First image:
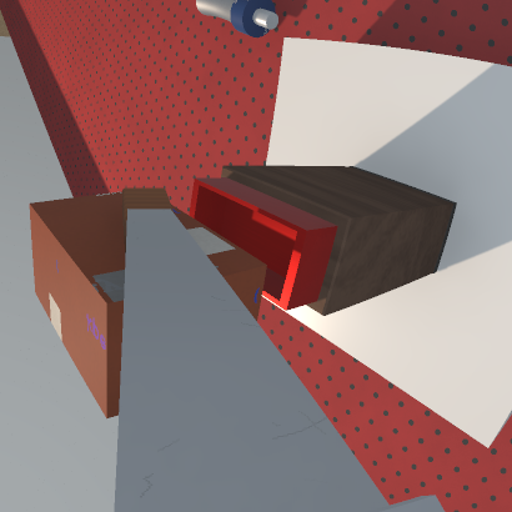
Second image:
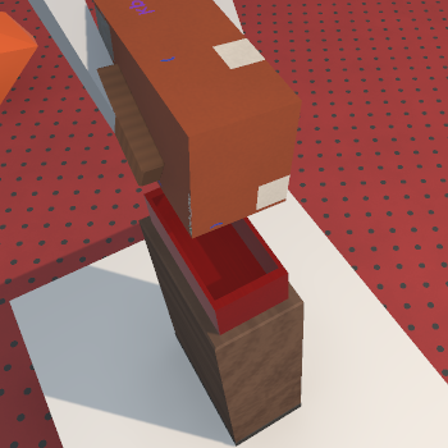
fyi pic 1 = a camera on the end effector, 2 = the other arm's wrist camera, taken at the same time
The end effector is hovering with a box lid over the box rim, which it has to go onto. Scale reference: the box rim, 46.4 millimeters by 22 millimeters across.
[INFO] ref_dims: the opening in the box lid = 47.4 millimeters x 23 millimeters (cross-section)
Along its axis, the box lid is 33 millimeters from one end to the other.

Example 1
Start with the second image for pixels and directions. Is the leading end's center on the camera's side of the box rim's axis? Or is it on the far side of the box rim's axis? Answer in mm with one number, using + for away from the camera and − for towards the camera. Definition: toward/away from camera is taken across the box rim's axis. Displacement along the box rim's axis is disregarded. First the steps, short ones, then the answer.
The second image: leading end at (194, 153), box rim at (212, 231)
The first image: leading end at (192, 269), box rim at (236, 238)
Let g be the gap along the axis, d the offset away from the second image's camera, and s the offset to the right in the second image
s ≈ -1.0 mm
In the second image it looks 21.1 mm out along the axis: 0.61 g + 0.79 d = 21.1
In the first image it looks 11.4 mm out along the axis: 0.74 g - 0.47 d + 0.47 s = 11.4
Solving: g = 22.1 mm, d = 9.6 mm
Answer: +9.6
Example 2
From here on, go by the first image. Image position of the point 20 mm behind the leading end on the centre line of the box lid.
(116, 285)
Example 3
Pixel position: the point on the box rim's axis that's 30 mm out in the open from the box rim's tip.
(145, 249)
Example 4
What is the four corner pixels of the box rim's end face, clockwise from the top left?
(194, 178), (306, 230), (285, 310), (184, 243)
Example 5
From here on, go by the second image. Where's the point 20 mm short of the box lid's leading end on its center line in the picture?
(193, 93)
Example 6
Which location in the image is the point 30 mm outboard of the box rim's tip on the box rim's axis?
(199, 156)
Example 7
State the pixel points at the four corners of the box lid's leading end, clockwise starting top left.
(111, 108), (196, 84), (285, 201), (192, 239)
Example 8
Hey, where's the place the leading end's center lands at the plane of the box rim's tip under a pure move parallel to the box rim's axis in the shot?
(204, 206)
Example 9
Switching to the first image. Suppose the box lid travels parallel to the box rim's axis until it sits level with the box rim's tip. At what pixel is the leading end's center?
(257, 258)
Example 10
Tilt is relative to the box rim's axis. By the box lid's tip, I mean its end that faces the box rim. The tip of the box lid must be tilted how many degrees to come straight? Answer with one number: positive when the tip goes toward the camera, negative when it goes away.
-5°
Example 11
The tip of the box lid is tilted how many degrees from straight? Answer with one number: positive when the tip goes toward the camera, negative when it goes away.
+5°
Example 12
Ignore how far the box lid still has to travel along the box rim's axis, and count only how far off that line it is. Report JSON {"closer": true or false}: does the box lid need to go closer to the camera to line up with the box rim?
{"closer": false}
